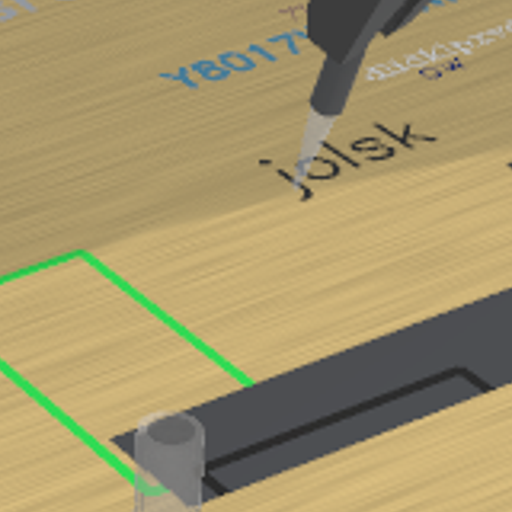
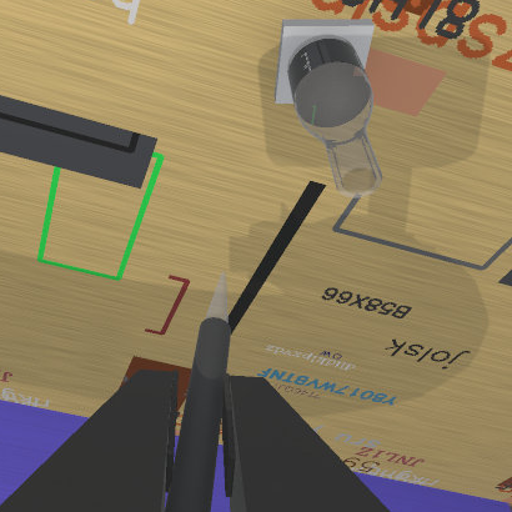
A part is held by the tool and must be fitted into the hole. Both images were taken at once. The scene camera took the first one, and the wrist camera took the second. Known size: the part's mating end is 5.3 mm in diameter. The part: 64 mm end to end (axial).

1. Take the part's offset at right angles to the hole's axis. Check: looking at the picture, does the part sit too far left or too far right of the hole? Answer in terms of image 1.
Too far right
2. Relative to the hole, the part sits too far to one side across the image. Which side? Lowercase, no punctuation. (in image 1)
right
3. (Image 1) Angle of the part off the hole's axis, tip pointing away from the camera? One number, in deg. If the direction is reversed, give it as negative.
+2
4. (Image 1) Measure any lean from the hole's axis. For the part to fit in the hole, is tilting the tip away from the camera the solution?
No
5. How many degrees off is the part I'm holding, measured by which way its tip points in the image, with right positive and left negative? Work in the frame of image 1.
-14°
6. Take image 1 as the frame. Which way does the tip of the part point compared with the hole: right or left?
Left
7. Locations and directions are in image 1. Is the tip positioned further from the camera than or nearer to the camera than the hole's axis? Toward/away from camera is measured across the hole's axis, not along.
further
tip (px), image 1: (294, 188)
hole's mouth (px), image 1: (170, 430)
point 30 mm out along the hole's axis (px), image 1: (176, 304)
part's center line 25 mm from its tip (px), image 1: (333, 87)
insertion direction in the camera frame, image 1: [0.07, 0.86, 0.50]
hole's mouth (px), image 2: (358, 180)
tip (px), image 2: (223, 273)
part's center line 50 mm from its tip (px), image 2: (197, 448)
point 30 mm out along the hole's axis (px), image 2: (383, 255)
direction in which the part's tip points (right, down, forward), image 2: [0.18, -0.46, 0.87]
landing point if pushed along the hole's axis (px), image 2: (222, 179)
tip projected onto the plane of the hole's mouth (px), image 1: (284, 342)
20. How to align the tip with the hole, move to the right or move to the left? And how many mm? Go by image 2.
right, 39 mm
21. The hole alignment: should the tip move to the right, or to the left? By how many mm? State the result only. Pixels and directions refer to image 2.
right, 39 mm
